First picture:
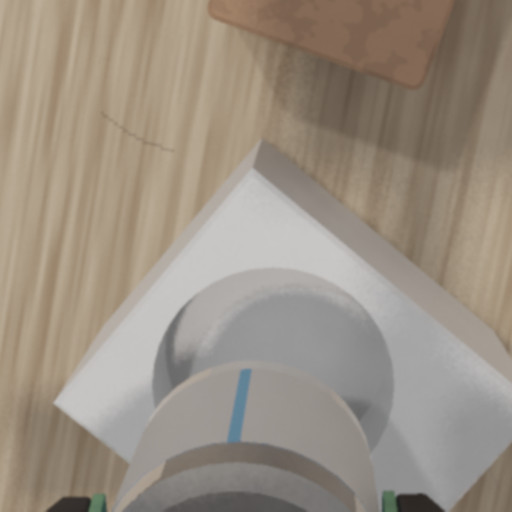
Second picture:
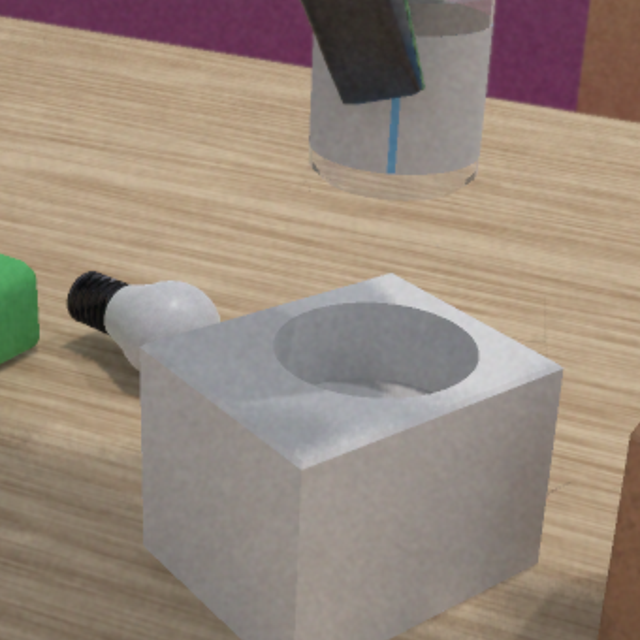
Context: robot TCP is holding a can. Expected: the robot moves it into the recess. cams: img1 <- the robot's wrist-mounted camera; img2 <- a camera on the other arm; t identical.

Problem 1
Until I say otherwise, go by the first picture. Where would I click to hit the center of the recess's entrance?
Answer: [273, 385]

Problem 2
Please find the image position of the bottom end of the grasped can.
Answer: [254, 468]

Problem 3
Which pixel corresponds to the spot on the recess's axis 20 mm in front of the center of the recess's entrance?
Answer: [269, 432]

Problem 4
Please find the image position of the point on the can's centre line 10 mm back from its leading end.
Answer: [250, 502]

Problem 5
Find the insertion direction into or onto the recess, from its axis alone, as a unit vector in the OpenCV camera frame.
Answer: [0.01, -0.13, 0.99]

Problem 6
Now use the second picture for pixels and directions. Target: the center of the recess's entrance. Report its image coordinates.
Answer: [376, 347]

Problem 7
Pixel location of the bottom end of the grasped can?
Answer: [392, 174]

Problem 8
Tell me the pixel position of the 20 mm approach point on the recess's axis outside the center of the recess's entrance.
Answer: [382, 249]

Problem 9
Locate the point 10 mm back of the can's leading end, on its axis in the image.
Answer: [396, 120]

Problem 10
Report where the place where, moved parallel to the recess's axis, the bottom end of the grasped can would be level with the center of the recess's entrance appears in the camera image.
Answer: [381, 343]

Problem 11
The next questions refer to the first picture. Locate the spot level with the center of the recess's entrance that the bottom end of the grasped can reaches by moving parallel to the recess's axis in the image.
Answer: [263, 381]

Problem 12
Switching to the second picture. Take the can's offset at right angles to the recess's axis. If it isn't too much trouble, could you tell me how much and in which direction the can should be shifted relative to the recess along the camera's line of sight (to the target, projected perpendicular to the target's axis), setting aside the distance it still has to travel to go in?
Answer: 1 mm toward the camera

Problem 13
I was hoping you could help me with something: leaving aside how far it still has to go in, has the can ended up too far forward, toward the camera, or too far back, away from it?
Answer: back

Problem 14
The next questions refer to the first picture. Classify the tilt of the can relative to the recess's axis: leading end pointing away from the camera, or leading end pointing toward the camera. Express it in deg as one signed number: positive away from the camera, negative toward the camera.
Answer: +0.2

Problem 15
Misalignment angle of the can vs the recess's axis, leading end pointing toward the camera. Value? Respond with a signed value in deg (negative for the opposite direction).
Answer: -0.2
